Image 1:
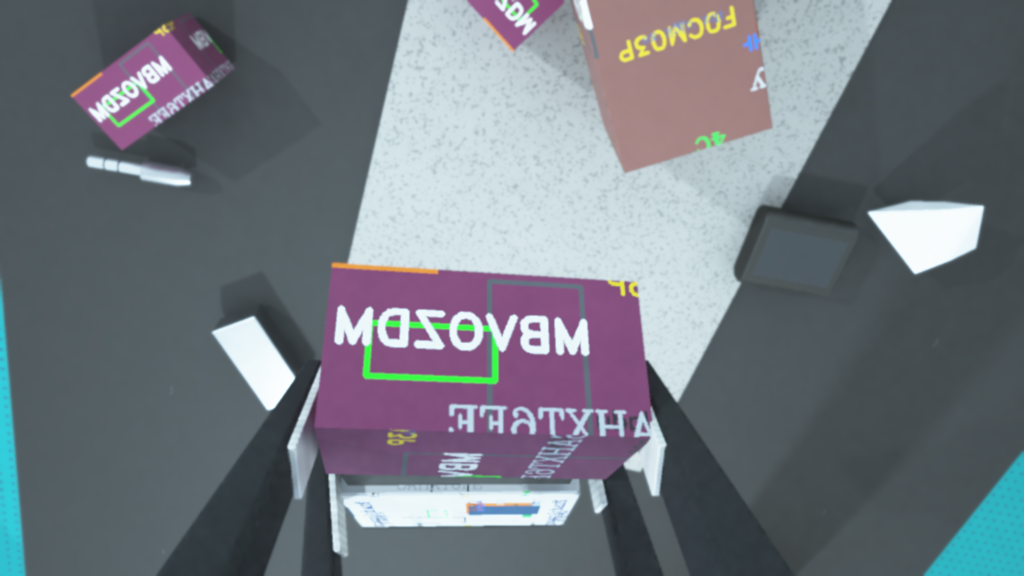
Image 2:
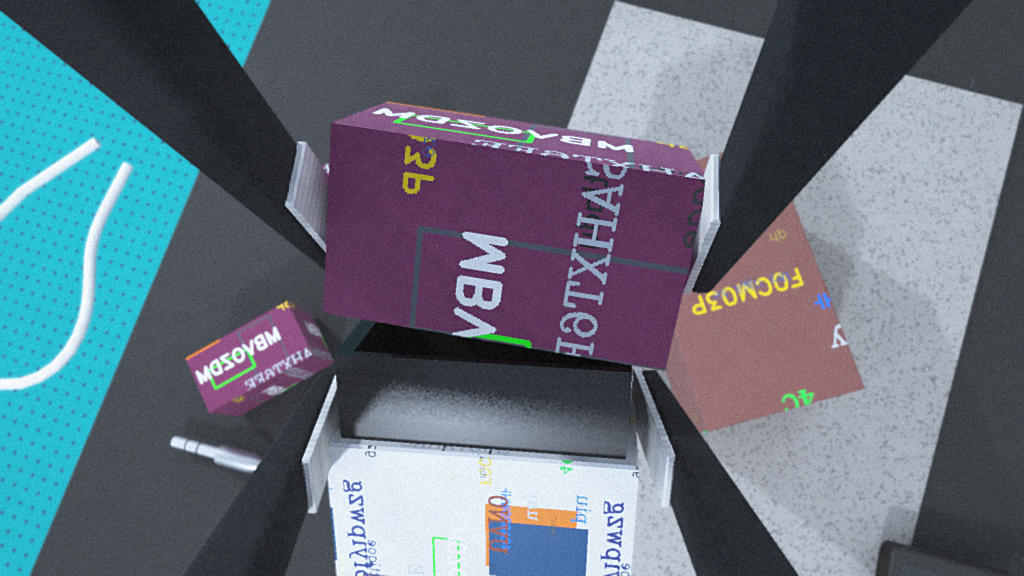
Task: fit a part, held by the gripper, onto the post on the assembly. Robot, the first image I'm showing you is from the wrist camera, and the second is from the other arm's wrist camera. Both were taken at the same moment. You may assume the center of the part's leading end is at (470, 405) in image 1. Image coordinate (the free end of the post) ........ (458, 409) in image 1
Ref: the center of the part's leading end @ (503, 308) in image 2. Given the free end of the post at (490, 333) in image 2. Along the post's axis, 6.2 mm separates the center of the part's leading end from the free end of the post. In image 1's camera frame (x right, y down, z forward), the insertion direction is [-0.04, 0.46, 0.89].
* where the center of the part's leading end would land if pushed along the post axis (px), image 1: (470, 413)
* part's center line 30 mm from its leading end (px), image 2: (523, 161)
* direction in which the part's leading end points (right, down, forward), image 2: [-0.13, 0.93, 0.36]

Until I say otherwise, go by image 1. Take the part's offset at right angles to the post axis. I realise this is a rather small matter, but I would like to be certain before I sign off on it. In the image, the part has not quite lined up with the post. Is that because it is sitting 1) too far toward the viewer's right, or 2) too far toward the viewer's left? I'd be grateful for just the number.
1
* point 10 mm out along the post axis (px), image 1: (457, 396)

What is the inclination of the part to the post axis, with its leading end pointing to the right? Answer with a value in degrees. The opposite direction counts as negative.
-7

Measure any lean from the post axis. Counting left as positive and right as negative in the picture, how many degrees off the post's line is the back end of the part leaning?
-7°
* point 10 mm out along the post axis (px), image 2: (490, 288)
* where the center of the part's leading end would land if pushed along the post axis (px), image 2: (503, 336)
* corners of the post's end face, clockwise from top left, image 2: (376, 301), (628, 315), (632, 372), (333, 353)

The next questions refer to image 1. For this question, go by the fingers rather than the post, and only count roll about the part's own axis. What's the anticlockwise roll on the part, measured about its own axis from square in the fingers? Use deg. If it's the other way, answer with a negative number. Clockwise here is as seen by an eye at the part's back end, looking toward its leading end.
0
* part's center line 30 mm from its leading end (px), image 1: (486, 357)

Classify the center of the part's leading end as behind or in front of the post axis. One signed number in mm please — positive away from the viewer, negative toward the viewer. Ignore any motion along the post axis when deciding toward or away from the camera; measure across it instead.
-1

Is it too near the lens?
Yes

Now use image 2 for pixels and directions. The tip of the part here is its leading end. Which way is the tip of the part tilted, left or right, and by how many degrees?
Left, 7 degrees

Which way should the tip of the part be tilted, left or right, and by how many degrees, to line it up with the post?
Right, 7 degrees
